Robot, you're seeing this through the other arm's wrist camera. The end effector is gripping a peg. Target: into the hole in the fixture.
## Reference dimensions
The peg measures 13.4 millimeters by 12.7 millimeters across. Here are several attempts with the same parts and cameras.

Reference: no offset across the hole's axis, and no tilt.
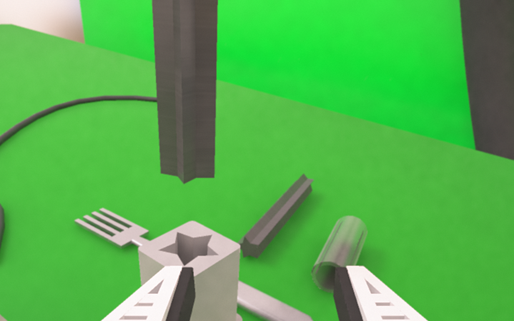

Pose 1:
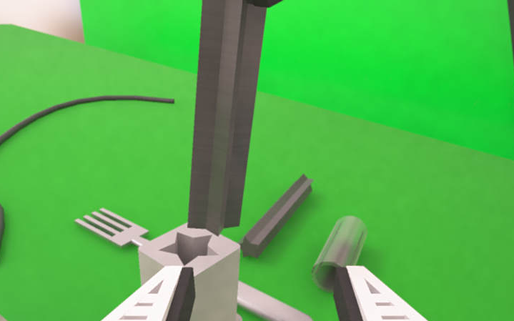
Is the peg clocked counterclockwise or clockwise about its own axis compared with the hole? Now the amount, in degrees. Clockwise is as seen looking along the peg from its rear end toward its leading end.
counterclockwise, 20°
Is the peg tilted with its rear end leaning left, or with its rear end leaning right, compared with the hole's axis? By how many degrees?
right, 4°
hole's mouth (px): (190, 247)
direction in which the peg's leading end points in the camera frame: [-0.14, 0.89, 0.43]

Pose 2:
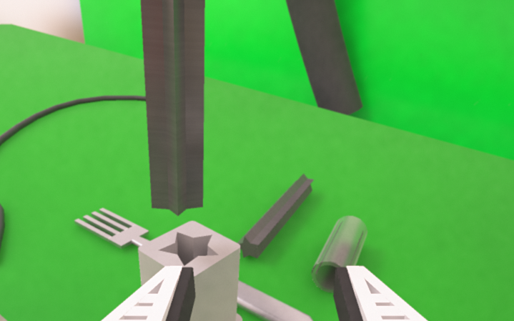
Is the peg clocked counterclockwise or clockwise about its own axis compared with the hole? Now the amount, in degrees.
counterclockwise, 13°
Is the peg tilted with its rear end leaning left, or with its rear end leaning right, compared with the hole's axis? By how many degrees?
0°
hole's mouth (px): (190, 247)
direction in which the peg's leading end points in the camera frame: [-0.08, 0.88, 0.46]

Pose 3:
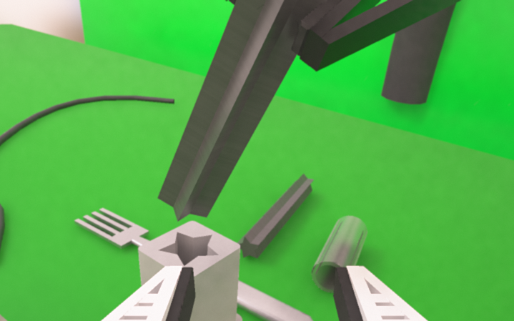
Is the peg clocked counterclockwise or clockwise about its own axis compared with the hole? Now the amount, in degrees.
clockwise, 1°
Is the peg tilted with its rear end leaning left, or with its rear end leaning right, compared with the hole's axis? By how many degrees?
right, 18°
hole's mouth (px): (190, 247)
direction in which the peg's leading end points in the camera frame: [-0.42, 0.60, 0.68]

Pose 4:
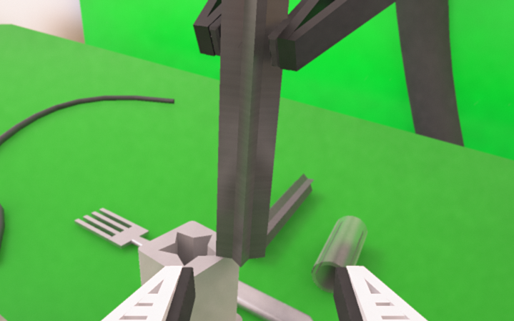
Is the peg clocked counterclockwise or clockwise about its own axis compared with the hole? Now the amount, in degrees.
counterclockwise, 6°
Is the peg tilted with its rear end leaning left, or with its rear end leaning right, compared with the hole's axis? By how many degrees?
0°
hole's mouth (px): (190, 247)
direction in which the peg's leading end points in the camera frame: [-0.08, 0.86, 0.50]

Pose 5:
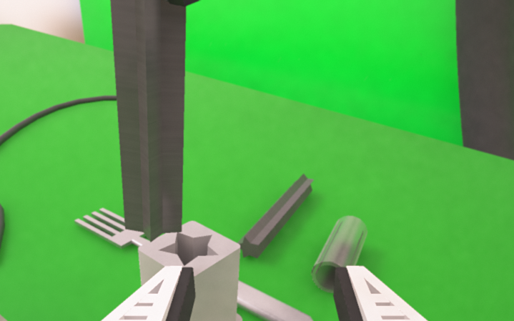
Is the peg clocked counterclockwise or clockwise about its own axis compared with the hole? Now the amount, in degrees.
counterclockwise, 7°
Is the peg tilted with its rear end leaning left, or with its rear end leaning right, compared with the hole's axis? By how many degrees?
right, 2°
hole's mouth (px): (190, 247)
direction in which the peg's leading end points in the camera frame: [-0.12, 0.85, 0.52]

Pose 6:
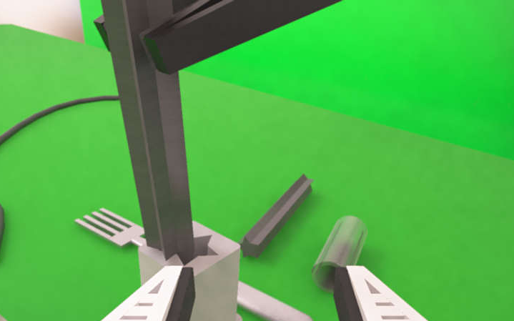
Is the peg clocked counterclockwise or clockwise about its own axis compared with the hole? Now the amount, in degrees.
clockwise, 4°
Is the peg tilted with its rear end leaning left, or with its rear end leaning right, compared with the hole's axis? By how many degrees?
left, 4°
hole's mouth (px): (190, 247)
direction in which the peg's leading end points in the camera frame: [-0.04, 0.78, 0.62]

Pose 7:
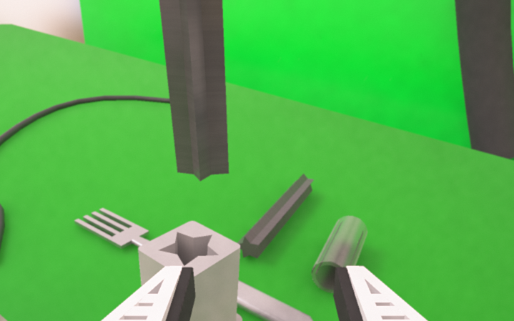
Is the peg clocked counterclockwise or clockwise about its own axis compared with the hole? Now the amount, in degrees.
0°
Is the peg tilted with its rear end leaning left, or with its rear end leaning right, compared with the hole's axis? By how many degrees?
left, 4°
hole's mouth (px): (190, 247)
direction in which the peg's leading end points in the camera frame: [-0.01, 0.86, 0.52]
